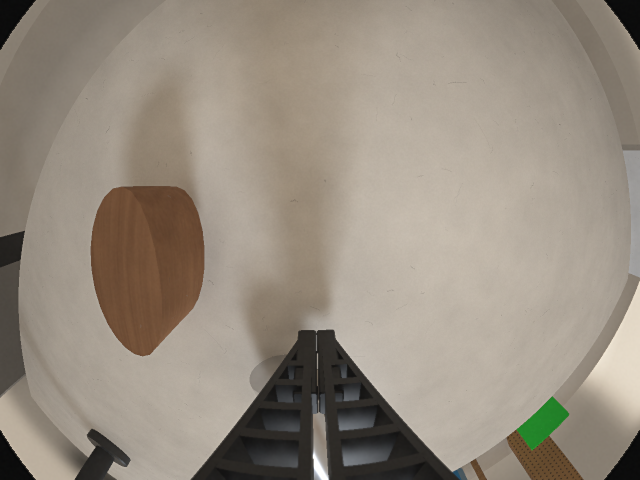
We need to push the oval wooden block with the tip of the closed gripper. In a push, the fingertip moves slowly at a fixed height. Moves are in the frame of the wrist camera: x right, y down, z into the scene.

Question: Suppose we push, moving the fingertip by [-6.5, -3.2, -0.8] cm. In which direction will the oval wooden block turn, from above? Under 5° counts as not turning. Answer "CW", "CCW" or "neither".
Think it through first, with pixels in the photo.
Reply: The push goes from [316, 340] to [174, 271].
In the photo, it goes mostly left.
The center of mass is at [148, 268]. Projected to the push's height, it's at [160, 262].
The push's line passes through the center of mass.
Pushing left, through the center of mass, slides it with almost no turn.
Answer: neither
